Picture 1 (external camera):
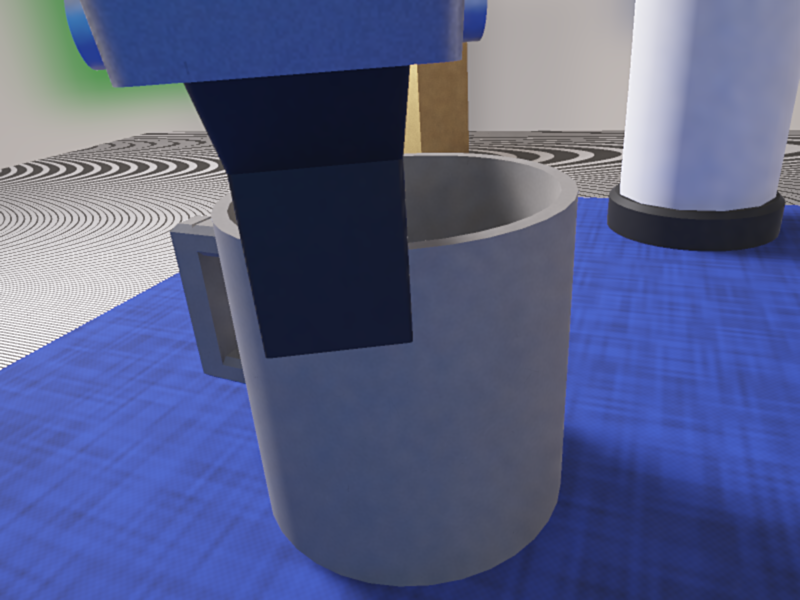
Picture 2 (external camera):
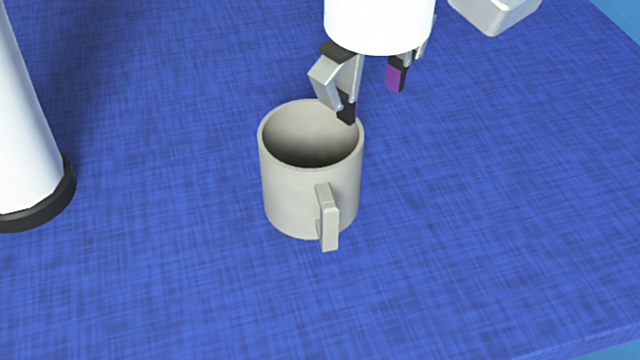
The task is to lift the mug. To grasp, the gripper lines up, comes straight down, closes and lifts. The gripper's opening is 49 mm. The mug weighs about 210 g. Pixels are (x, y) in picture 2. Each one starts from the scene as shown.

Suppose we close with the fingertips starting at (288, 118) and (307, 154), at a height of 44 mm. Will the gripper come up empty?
No.

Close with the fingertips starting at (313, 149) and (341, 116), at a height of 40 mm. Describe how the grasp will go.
It's held firmly, and lifts cleanly.

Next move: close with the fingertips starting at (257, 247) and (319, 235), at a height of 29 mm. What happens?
A finger hits the mug on the way in.

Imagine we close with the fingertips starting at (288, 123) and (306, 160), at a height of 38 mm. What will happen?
It's held firmly, and lifts cleanly.

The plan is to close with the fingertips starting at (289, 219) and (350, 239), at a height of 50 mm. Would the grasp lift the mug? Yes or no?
No

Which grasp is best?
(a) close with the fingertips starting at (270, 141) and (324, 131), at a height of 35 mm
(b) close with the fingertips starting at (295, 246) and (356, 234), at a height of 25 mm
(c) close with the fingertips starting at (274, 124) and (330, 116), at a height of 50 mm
(b)

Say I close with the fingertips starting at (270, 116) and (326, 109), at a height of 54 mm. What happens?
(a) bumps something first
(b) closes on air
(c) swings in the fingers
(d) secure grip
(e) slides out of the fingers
b
